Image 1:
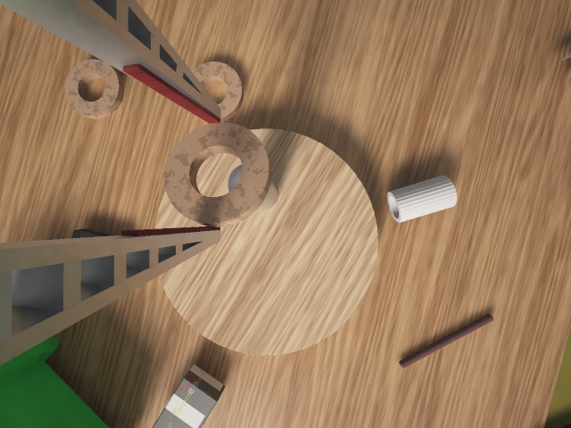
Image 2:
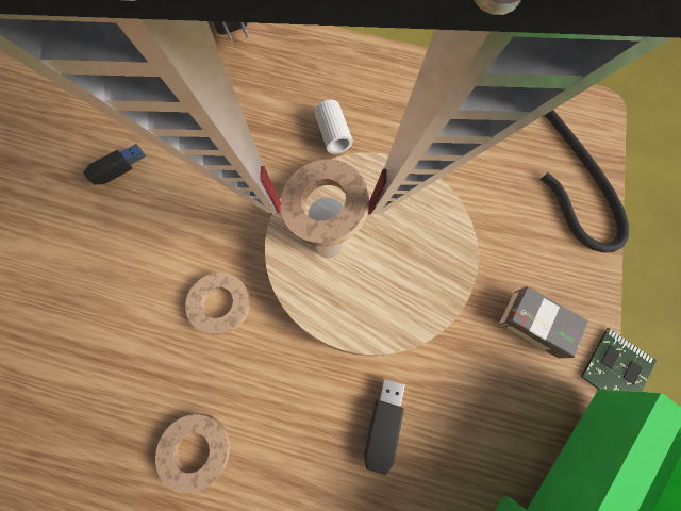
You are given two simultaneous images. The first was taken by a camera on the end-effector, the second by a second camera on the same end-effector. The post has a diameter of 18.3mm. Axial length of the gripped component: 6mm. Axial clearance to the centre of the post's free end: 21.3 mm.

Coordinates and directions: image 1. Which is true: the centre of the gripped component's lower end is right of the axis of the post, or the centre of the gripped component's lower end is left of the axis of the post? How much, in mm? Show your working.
Leading end at (221, 177), post at (248, 184)
Gap along the axis ≈ 21.3 mm
Pushed straight on, it lands at (235, 184)
Its miss has a component of 12.8 px left
Scale that way ≈ 2.27 px/mm
Offset = 12.8 / 2.27 = 5.6 mm
Final answer: 5.6 mm left
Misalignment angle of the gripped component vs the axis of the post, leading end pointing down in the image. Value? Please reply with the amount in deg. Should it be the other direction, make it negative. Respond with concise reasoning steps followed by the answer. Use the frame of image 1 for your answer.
Leading end at (221, 177)
10 mm back along its center line: (211, 166)
If it were straight, that would be at (212, 172)
The difference has a component of 6.1 px up in the image
At about 3.01 px/mm, that's 6.1 / 3.01 = 2.0 mm
Its tail end leans asin(2.0 / 10) = 12° that way, so its leading end points down in the image
Final answer: 12
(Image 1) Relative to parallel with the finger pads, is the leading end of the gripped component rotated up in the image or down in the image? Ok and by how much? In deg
13 degrees down
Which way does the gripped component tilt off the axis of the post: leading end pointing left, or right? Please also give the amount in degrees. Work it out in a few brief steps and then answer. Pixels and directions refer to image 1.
Leading end at (221, 177)
10 mm back along its center line: (211, 166)
If it were straight, that would be at (212, 172)
The difference has a component of 1.5 px left
At about 2.96 px/mm, that's 1.5 / 2.96 = 0.5 mm
Its tail end leans asin(0.5 / 10) = 3° that way, so its leading end points right
Final answer: 3 degrees right
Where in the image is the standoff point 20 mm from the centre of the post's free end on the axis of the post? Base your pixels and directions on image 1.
(237, 176)
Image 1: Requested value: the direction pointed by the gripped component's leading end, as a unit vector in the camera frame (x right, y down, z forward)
[0.13, 0.24, 0.96]
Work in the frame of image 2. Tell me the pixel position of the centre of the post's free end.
(326, 214)
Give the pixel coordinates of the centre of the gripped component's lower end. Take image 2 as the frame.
(326, 205)
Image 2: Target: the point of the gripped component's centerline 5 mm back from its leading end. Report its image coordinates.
(323, 200)
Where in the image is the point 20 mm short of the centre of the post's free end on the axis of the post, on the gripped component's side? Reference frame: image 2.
(325, 195)
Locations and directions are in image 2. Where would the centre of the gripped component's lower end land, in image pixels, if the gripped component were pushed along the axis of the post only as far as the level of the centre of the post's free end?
(327, 224)
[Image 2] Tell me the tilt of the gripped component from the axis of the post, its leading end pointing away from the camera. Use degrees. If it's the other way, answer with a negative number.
2
